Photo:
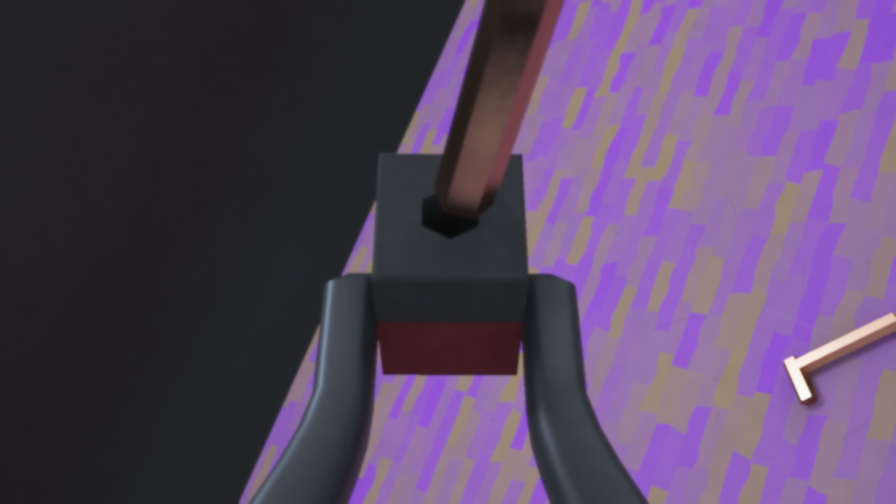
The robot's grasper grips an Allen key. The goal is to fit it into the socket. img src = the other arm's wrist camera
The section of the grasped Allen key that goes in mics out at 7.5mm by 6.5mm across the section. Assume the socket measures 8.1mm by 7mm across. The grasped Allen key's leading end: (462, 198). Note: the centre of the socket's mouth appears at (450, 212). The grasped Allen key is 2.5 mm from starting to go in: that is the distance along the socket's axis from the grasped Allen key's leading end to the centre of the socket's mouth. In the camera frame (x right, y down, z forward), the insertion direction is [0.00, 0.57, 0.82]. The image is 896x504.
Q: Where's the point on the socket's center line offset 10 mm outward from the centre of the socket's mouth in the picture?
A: (450, 159)
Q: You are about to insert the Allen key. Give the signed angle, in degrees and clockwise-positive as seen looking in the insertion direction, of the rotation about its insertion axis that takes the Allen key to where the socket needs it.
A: +19°
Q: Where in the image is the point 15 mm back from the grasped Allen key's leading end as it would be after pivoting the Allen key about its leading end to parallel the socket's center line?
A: (464, 113)
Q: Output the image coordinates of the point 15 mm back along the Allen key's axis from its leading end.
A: (490, 108)
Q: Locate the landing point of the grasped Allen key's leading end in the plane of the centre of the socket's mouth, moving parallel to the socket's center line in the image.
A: (462, 211)
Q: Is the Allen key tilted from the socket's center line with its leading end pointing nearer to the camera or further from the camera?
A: nearer
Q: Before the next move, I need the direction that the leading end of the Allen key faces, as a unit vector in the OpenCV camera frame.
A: [-0.19, 0.62, 0.76]
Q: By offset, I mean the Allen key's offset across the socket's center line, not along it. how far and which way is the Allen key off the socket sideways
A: 1.5 mm right
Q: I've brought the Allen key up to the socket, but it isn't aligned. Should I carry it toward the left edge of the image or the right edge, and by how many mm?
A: The left edge, 1.5 mm
